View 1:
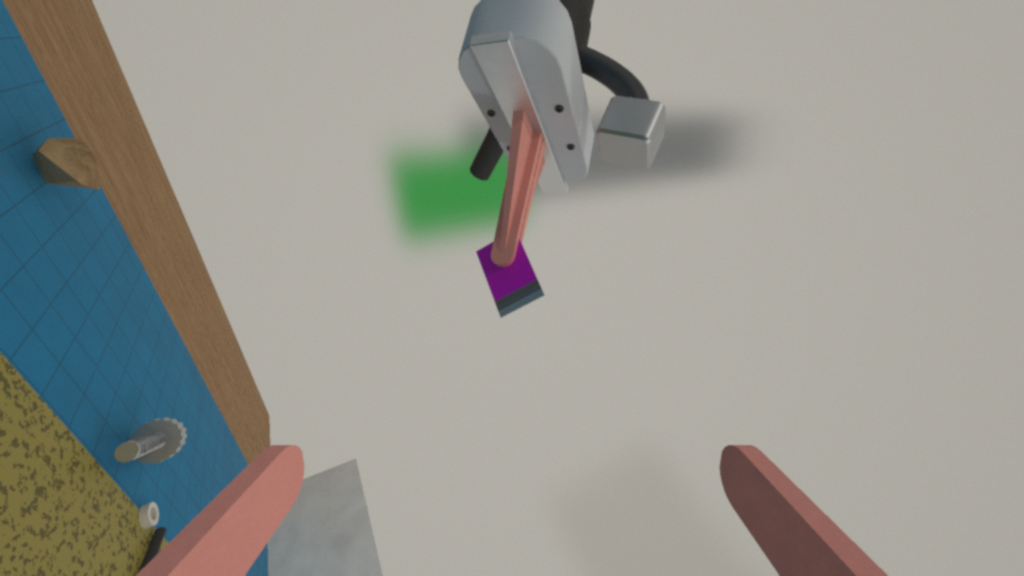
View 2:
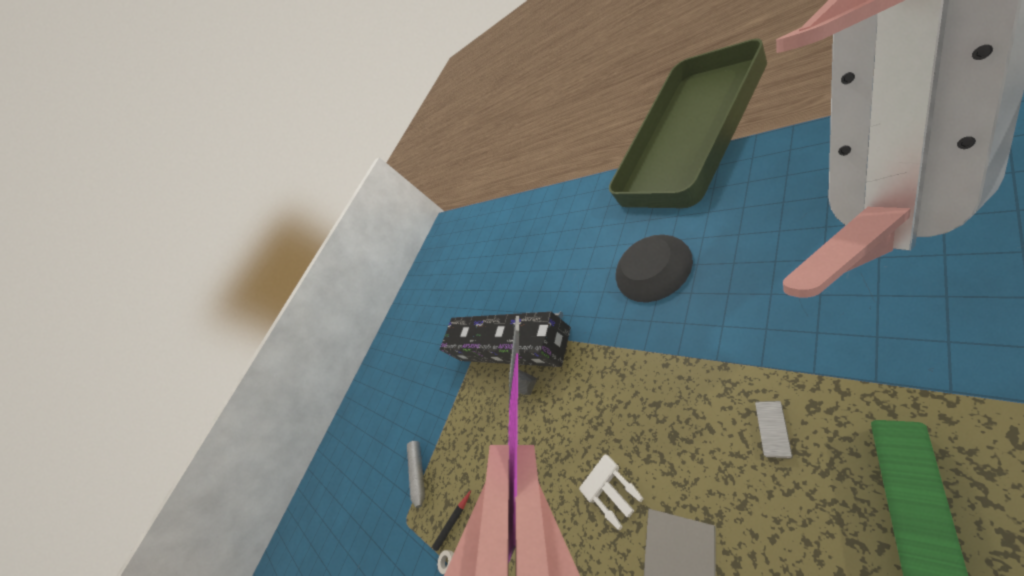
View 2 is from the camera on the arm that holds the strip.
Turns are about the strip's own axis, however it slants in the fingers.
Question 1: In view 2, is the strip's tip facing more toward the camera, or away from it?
away
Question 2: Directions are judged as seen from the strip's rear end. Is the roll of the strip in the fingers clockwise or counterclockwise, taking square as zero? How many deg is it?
clockwise, 3.5°
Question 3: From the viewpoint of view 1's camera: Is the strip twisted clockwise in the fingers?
no
